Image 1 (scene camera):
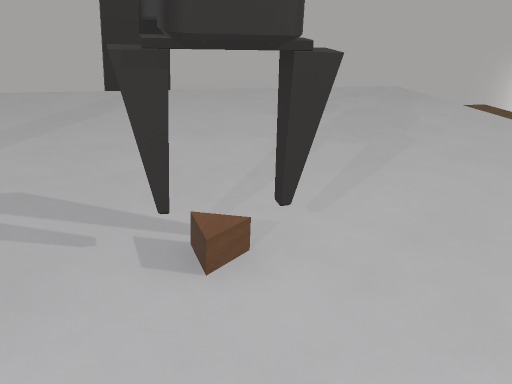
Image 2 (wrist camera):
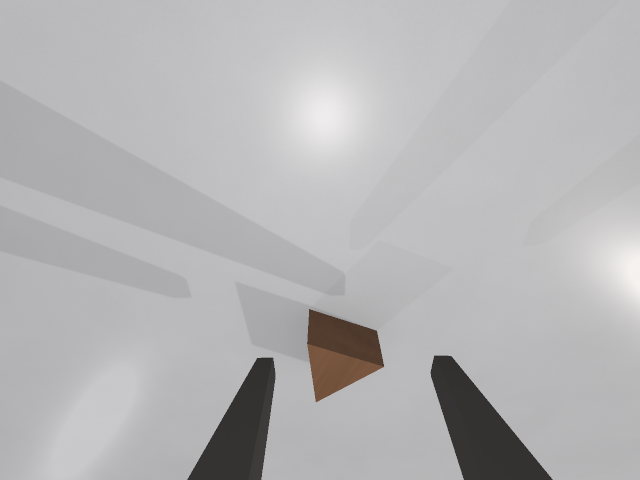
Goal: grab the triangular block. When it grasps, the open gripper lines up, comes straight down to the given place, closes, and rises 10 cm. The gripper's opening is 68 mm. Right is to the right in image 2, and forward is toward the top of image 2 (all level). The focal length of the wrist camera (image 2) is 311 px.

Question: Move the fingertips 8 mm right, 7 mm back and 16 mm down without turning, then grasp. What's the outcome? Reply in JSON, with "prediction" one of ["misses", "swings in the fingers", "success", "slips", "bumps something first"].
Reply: {"prediction": "success"}

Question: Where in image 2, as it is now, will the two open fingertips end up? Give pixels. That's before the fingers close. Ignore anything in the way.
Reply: (295, 348) and (435, 346)

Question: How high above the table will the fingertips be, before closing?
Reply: 11 mm

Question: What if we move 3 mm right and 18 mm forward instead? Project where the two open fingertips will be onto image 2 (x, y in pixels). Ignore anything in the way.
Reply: (277, 336) and (446, 334)

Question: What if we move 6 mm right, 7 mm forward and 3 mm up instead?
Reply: (286, 359) and (451, 357)

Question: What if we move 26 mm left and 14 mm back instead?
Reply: (219, 385) and (368, 384)

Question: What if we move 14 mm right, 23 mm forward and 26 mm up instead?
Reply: (302, 385) and (514, 383)

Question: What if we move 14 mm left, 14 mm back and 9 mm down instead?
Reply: (249, 369) and (391, 368)
